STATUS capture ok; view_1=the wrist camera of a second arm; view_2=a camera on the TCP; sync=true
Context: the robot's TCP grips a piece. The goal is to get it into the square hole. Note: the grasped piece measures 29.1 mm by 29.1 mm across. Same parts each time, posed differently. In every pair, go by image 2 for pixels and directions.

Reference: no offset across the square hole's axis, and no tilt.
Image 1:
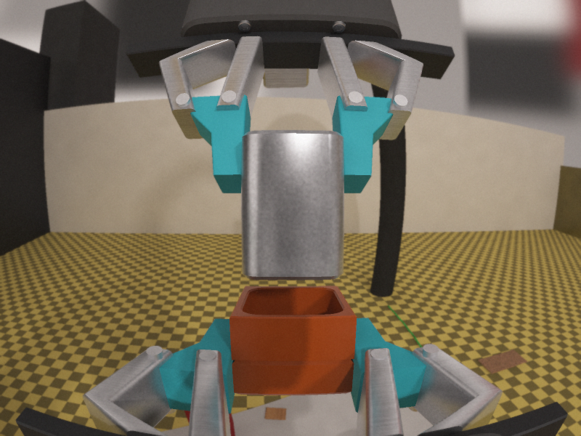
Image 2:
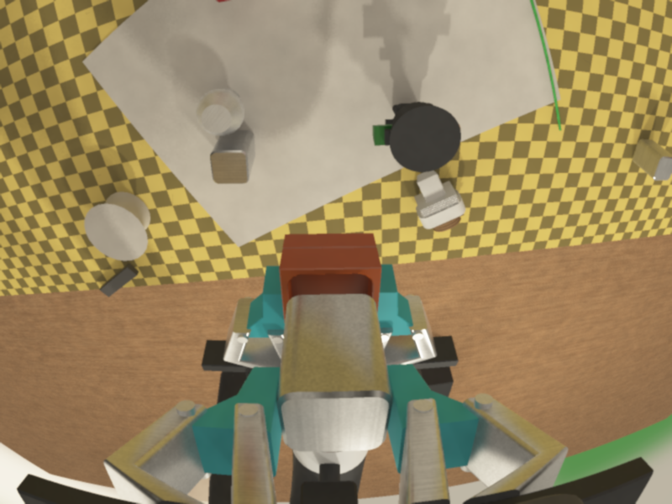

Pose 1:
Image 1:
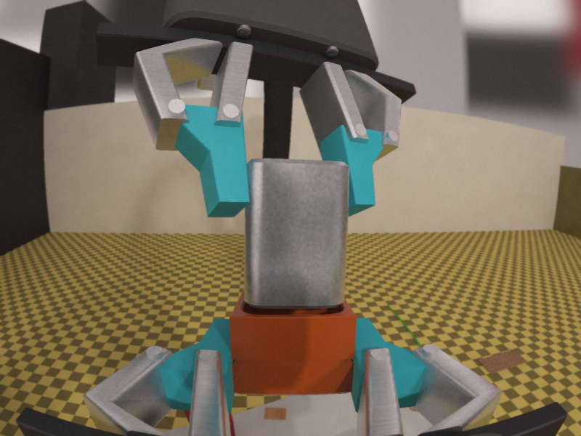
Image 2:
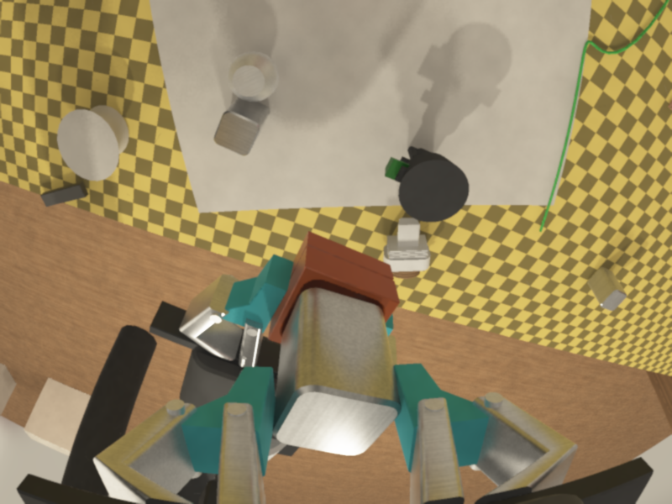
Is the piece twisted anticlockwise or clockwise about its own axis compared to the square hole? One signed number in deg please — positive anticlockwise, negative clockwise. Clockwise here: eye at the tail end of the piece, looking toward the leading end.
+3.5
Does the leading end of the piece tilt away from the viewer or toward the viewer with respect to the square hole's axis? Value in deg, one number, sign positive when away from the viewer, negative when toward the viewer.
-1.4
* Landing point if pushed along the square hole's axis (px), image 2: (331, 323)

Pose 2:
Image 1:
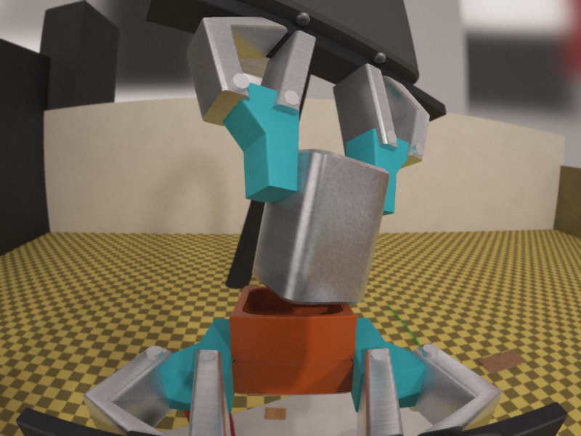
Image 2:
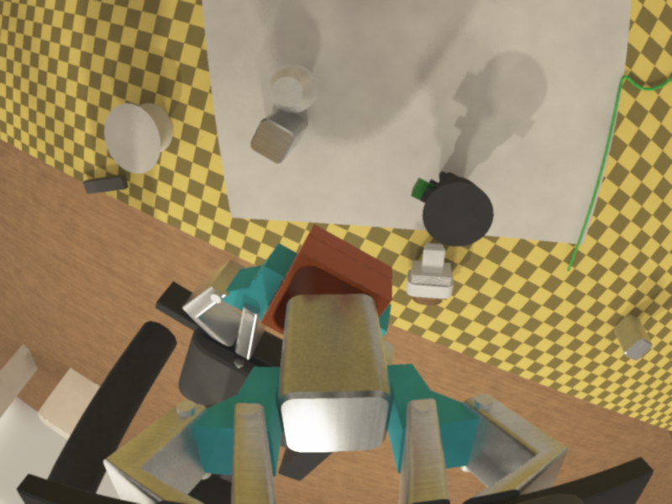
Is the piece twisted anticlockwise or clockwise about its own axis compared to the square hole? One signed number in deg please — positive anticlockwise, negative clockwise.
+28.0
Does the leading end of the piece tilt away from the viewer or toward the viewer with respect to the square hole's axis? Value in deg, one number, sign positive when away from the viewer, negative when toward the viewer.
-4.3
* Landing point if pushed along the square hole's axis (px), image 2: (332, 320)

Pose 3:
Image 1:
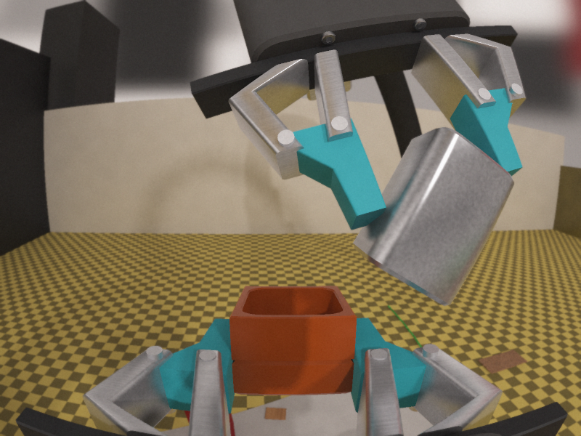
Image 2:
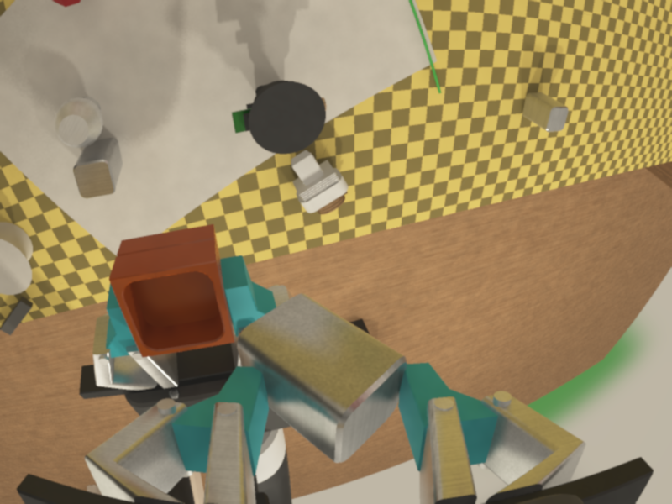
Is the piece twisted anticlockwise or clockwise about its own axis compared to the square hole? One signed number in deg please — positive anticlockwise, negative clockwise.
-0.7
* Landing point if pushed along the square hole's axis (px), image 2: (269, 322)

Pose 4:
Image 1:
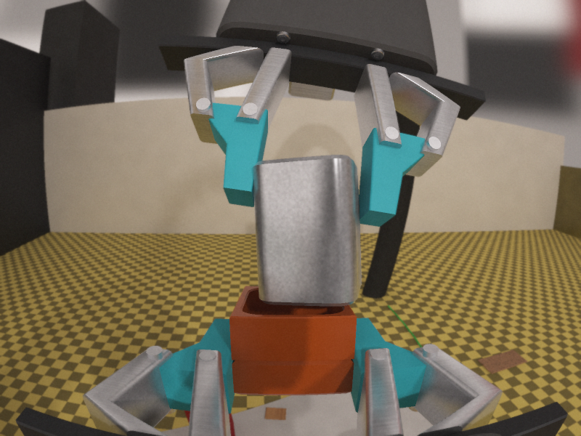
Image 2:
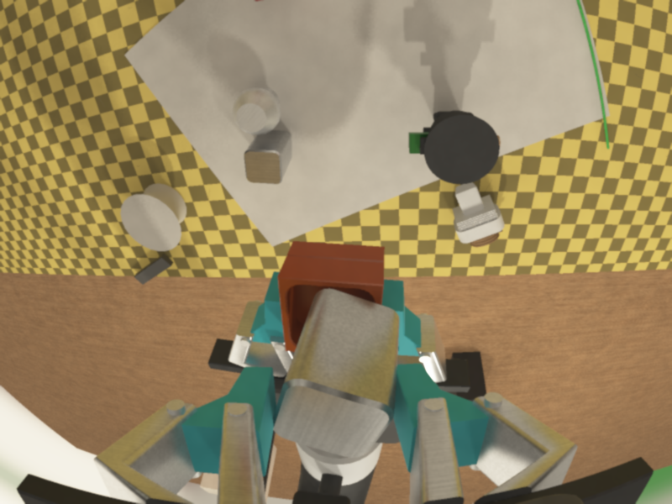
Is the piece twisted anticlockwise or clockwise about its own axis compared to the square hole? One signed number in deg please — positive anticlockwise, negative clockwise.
-16.0
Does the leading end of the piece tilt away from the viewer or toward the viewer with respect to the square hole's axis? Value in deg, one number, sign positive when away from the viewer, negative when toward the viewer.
+1.1
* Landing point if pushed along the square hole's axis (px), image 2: (349, 324)
